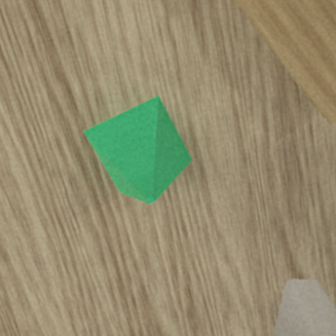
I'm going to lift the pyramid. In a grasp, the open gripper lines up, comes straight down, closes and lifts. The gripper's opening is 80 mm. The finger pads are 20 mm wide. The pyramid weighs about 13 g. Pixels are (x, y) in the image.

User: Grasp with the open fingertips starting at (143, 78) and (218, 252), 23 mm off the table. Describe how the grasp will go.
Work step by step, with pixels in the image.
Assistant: Way in: clear.
The fingers overlap it by 10 mm from their tips.
Width at the pads: 14 mm
Once gripped, the pads press on it about 20° from head-on.
Weight: about 13 g
Center of mass: (141, 158), 5 mm horizontally from the middle of where it's gripped
The pads can hold that.
Answer: It's held firmly, and lifts cleanly.
